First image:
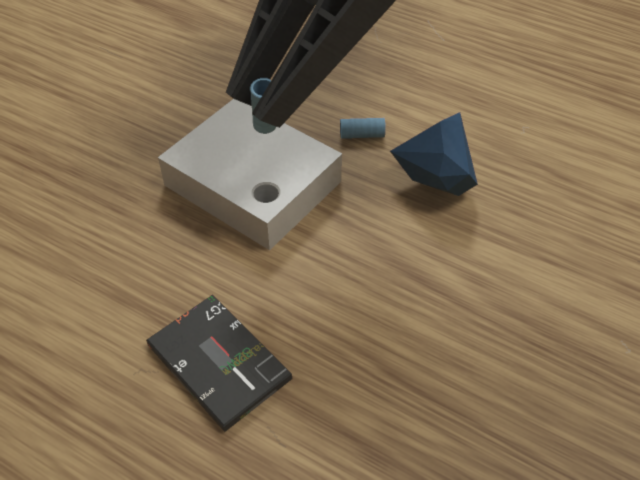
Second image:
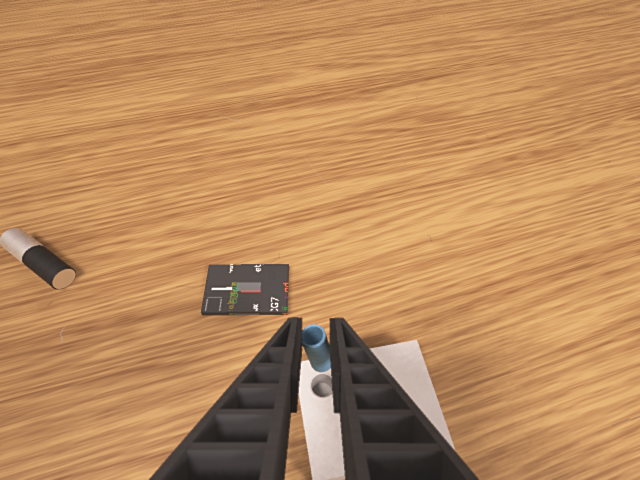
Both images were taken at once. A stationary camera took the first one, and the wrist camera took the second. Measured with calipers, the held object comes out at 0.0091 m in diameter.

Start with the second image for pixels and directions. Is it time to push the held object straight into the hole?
No. Tilt the held object's back end 10 degrees right and 5 degrees closer to the camera, pivoting on its leading end. Shift the held object 1 mm right and 2 mm farther from the camera. Then guide it straight in.
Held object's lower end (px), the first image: (264, 124)
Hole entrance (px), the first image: (266, 192)
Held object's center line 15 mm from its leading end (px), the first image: (263, 98)
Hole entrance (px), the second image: (322, 384)
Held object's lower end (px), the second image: (321, 361)
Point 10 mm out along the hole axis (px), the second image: (322, 378)
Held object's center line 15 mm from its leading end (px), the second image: (315, 343)
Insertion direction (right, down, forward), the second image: [-0.01, 0.58, 0.81]
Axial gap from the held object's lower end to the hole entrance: 37 mm
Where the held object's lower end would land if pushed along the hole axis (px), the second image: (320, 388)
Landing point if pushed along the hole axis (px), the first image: (270, 191)
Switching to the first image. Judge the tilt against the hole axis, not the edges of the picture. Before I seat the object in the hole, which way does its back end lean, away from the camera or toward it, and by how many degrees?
Toward the camera, by 11 degrees.
